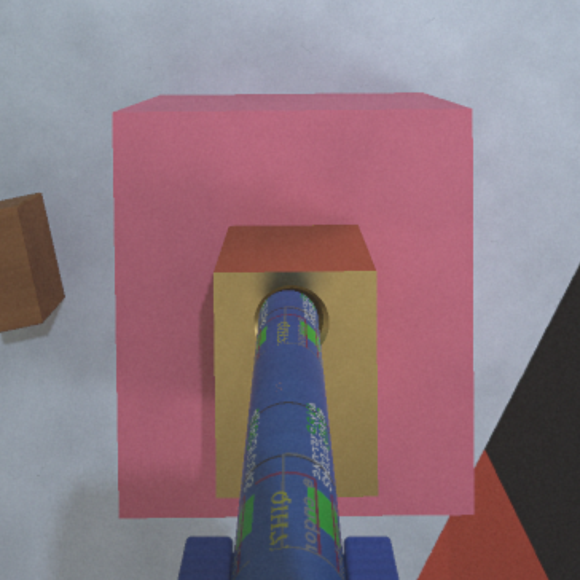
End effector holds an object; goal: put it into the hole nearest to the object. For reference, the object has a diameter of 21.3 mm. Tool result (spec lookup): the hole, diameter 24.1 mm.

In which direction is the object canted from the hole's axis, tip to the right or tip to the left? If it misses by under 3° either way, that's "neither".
neither
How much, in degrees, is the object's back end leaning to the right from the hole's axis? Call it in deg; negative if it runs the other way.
0
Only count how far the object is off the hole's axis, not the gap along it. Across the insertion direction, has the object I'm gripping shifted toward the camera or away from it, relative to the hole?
It has shifted toward the camera.
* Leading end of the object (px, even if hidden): (288, 316)
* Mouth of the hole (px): (291, 322)
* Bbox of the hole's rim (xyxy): [259, 290, 323, 354]
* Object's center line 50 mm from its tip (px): (288, 427)
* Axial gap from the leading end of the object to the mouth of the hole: 0.51 cm
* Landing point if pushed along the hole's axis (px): (288, 309)
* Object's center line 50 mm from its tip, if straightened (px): (288, 423)
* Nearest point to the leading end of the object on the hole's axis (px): (291, 330)
